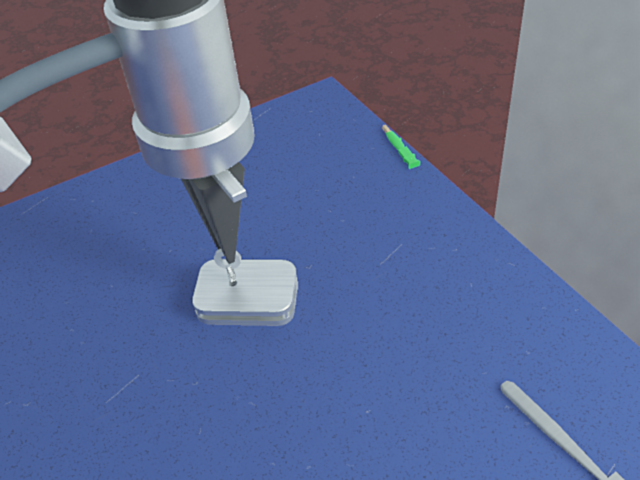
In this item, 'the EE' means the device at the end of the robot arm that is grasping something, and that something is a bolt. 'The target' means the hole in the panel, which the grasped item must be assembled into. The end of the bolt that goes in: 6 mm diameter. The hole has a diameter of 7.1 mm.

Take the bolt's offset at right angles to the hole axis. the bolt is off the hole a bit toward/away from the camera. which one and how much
away, 1.9 mm

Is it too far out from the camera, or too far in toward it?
Too far out from the camera, 1.9 mm.

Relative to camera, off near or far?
Far
